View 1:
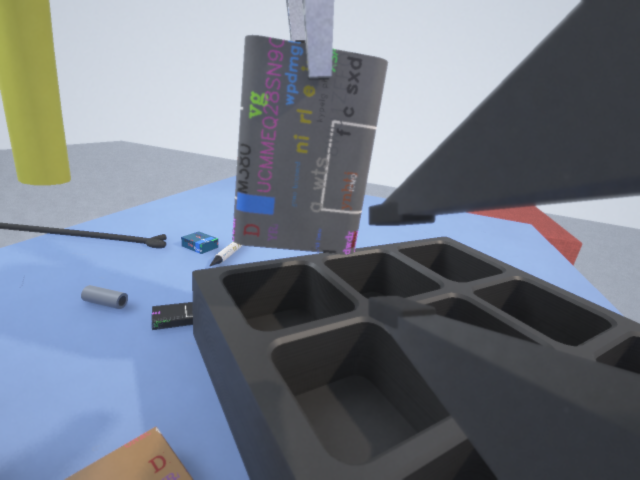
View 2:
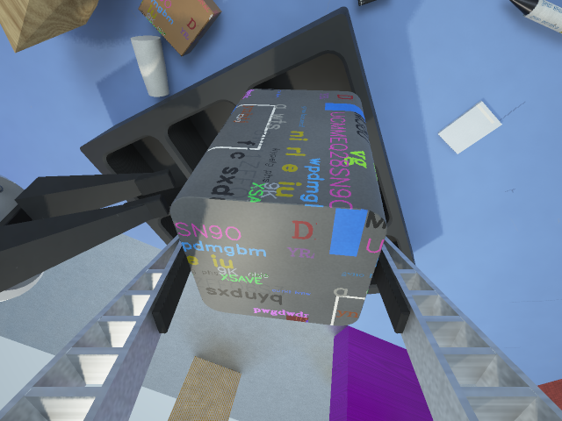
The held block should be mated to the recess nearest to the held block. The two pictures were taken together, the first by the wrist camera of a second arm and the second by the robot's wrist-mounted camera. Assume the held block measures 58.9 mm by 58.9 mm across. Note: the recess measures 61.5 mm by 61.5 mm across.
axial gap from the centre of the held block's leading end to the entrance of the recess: 35.1 mm

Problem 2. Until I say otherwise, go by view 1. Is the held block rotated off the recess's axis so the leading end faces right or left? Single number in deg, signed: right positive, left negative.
-1

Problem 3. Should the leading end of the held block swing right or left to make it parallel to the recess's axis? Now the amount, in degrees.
right, 1 deg
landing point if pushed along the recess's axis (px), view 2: (307, 120)
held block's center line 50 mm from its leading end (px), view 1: (304, 135)
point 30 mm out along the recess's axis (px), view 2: (299, 141)
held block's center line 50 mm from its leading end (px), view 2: (288, 205)

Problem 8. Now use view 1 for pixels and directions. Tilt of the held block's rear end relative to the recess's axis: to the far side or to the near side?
far side

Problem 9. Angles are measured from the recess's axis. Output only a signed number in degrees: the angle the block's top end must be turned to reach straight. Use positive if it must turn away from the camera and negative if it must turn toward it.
-4
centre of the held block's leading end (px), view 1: (292, 231)
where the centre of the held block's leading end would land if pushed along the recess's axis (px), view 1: (287, 288)
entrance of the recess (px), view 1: (287, 289)
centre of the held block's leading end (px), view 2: (299, 145)
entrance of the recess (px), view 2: (306, 120)
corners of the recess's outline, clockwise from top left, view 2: (242, 92), (338, 48), (368, 147), (283, 173)

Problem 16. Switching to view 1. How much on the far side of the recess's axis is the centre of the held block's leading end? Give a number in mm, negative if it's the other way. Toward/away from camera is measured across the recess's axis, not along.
+0.5
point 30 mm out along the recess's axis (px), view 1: (291, 240)

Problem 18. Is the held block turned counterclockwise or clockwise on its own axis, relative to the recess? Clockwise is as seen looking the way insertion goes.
clockwise

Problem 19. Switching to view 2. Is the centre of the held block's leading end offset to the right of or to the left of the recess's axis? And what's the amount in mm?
right, 0.5 mm

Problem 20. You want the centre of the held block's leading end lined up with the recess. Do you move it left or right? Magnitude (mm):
left, 0.5 mm

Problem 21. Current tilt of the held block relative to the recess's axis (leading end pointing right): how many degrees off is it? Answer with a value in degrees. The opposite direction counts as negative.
-4
